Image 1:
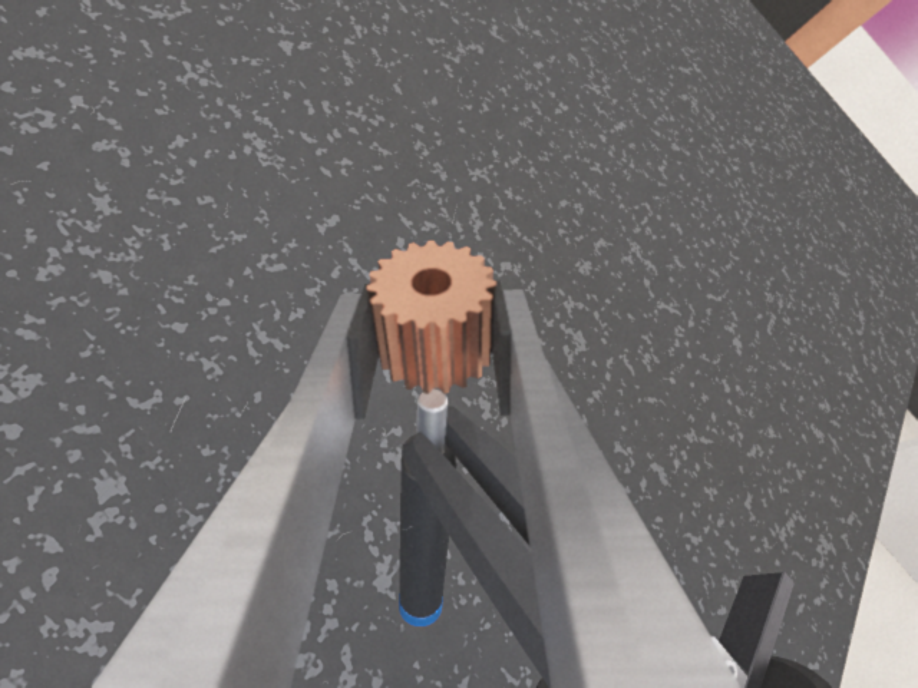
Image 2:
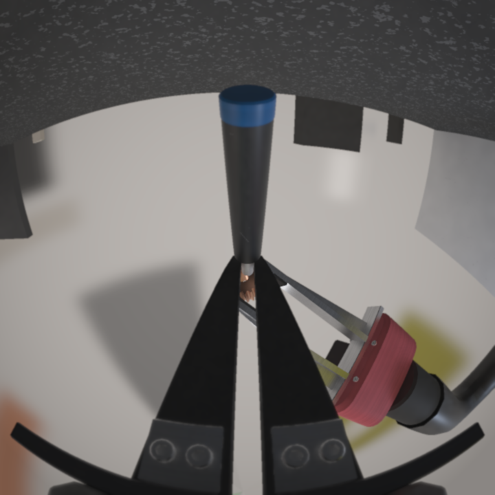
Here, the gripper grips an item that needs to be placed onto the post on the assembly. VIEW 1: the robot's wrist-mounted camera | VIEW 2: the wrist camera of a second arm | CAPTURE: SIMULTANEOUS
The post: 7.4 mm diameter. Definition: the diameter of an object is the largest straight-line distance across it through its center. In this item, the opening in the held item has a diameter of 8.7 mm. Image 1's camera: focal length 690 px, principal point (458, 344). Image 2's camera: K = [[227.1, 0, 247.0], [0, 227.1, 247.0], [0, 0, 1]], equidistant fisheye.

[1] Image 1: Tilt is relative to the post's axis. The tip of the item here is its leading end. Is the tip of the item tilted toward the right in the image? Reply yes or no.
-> yes
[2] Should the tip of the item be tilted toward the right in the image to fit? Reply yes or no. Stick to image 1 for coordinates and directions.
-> no
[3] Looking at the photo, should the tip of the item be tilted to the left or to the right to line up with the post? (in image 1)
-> To the left.
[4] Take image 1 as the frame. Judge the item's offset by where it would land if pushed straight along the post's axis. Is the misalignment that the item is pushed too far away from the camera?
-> Yes
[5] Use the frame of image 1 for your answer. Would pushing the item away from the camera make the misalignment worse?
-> Yes
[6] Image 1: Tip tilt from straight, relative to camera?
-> 4° away from the camera.
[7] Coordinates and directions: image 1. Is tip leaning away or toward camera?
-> away
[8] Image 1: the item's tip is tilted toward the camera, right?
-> no
